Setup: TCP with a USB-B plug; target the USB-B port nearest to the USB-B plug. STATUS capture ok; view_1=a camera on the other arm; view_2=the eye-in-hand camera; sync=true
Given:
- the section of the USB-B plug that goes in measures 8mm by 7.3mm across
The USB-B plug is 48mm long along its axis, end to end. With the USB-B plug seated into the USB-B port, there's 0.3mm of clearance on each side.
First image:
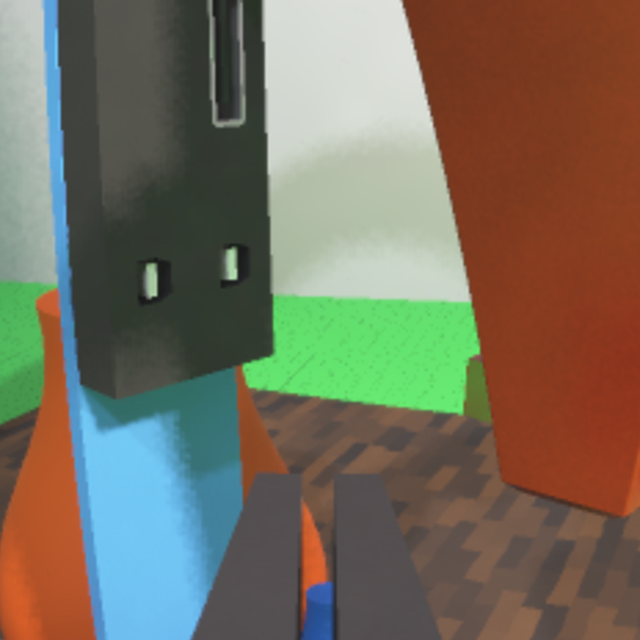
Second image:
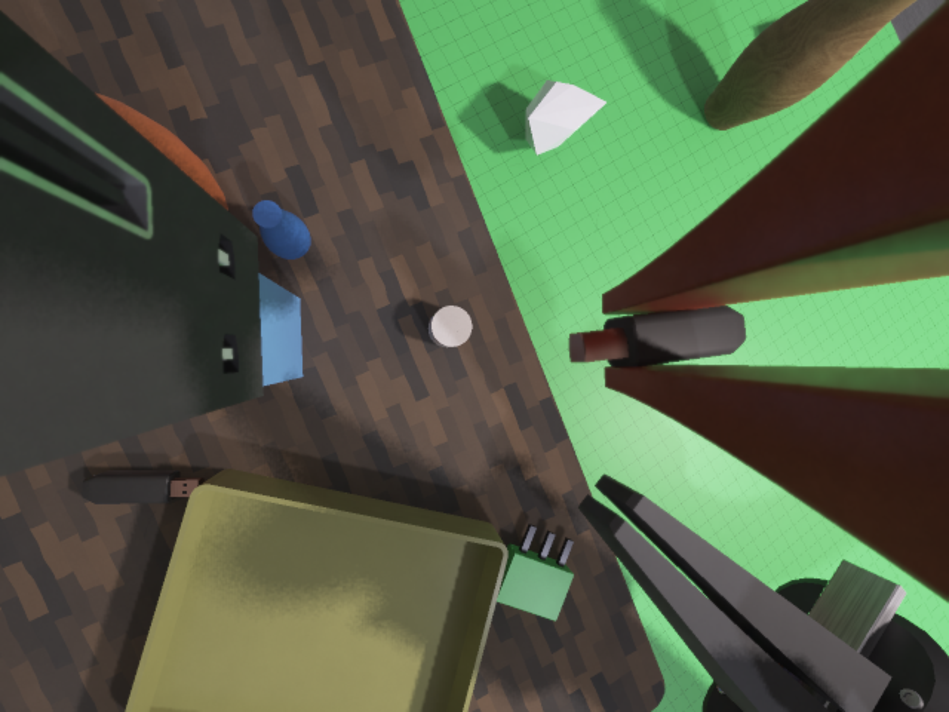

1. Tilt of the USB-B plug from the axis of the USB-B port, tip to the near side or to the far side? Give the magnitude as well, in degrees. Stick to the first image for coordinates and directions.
Near side, 6°

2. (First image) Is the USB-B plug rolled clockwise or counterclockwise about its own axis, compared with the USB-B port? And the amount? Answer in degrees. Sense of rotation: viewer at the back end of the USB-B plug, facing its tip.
0°

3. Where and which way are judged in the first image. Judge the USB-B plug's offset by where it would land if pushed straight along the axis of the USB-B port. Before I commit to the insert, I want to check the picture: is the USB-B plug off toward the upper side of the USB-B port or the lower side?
It's off toward the lower side in the picture.

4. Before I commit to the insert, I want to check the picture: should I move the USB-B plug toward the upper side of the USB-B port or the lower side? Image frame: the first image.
Move it toward the upper side in the picture.
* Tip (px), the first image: (478, 379)
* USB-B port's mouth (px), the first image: (154, 280)
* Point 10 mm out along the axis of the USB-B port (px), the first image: (186, 288)
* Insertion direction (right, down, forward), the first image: [-0.70, -0.09, 0.71]
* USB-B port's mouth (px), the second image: (230, 353)
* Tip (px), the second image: (575, 347)
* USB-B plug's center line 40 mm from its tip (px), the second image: (708, 331)
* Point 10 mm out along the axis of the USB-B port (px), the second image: (282, 352)
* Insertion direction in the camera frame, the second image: [-0.98, 0.04, -0.19]
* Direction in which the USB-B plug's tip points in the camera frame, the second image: [-0.96, 0.11, -0.26]
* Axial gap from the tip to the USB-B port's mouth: 76.6 mm
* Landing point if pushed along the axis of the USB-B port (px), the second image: (235, 359)
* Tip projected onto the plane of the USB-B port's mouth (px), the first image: (150, 296)

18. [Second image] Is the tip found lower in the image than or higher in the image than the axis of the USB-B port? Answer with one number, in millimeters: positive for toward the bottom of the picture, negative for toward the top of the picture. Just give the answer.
1.2

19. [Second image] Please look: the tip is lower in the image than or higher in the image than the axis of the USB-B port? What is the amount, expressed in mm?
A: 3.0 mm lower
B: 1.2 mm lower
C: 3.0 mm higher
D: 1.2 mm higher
B
